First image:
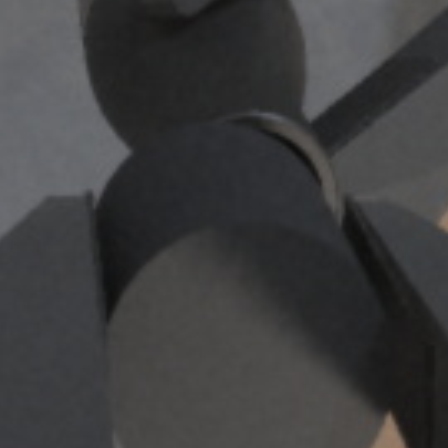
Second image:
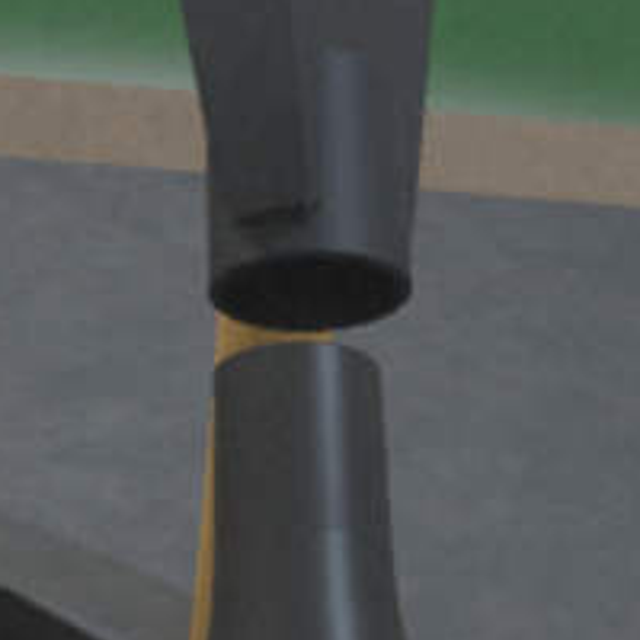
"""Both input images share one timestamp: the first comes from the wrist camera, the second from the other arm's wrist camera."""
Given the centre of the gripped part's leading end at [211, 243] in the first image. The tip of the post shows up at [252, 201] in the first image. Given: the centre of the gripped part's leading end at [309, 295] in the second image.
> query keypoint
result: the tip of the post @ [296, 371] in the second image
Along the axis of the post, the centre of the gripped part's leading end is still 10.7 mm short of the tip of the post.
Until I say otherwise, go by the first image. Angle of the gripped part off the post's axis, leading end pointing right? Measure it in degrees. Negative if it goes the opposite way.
0

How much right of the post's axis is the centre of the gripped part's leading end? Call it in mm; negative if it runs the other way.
-5.0
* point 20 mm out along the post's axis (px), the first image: [283, 282]
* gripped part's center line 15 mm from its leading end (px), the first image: [231, 312]
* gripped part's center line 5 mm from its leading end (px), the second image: [308, 254]
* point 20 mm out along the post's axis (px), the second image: [290, 201]
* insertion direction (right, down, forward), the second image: [0.00, 0.87, -0.49]
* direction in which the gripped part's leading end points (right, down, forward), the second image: [0.00, 0.87, -0.49]
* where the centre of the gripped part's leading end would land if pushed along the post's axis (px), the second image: [313, 386]
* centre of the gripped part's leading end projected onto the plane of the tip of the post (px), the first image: [199, 202]
